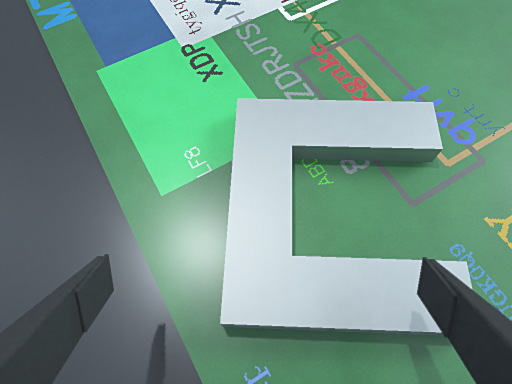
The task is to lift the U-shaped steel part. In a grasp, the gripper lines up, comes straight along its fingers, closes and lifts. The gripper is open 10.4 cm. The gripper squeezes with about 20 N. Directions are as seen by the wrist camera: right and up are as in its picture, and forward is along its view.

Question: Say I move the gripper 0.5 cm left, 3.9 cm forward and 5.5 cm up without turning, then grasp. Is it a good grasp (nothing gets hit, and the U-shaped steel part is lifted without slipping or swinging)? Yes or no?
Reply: No

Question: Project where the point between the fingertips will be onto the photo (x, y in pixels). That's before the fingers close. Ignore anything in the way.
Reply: (251, 131)

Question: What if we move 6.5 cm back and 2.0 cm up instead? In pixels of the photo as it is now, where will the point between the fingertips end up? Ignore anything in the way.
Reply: (272, 240)

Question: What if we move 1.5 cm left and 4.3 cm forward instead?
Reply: (229, 252)

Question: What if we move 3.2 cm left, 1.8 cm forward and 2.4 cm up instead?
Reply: (179, 201)
